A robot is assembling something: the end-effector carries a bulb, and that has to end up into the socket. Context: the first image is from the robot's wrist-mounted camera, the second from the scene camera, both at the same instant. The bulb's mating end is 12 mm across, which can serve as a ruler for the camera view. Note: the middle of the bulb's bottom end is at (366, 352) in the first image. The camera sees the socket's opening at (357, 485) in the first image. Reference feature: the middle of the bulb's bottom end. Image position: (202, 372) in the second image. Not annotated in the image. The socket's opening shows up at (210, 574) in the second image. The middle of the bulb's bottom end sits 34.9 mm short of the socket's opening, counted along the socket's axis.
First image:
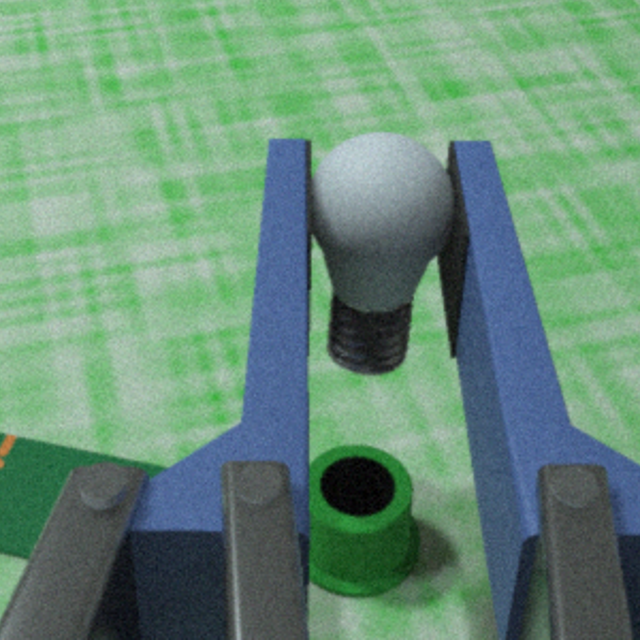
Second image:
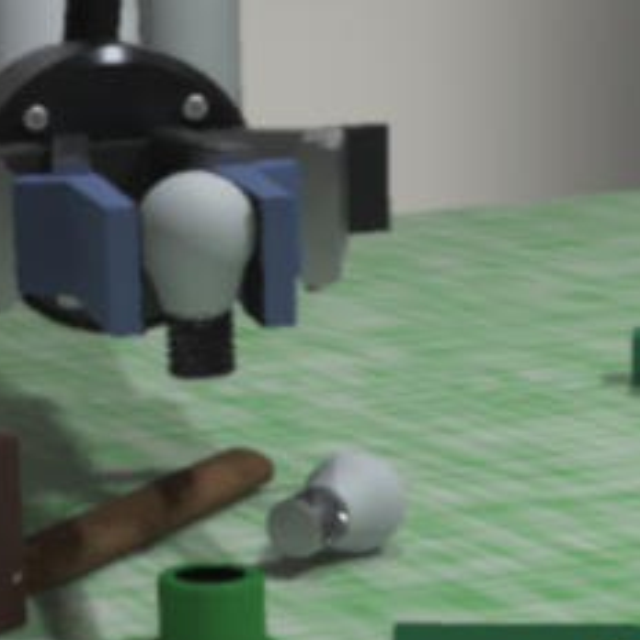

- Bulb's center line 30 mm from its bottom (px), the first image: (383, 173)
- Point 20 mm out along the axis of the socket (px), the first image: (363, 400)
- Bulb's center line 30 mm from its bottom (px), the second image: (193, 202)
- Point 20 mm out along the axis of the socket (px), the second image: (206, 461)
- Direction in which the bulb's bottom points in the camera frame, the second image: [0.11, 0.94, 0.33]
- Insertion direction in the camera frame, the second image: [0.07, 0.97, 0.21]
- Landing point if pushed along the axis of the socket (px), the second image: (208, 567)
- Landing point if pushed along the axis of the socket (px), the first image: (357, 508)

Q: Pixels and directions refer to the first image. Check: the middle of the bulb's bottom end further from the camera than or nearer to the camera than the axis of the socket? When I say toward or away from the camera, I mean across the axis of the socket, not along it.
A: Nearer

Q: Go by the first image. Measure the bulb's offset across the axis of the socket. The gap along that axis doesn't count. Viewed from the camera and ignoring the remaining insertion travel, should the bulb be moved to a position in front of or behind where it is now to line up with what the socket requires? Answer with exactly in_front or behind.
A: behind

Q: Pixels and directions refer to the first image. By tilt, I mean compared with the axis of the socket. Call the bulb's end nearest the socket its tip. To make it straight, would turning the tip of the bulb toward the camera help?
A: No

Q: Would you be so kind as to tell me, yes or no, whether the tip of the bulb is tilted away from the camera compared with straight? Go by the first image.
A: No

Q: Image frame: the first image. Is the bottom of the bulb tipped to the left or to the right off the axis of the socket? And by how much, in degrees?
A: Left, 1.5°

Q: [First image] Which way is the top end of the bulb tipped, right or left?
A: It's tipped right.
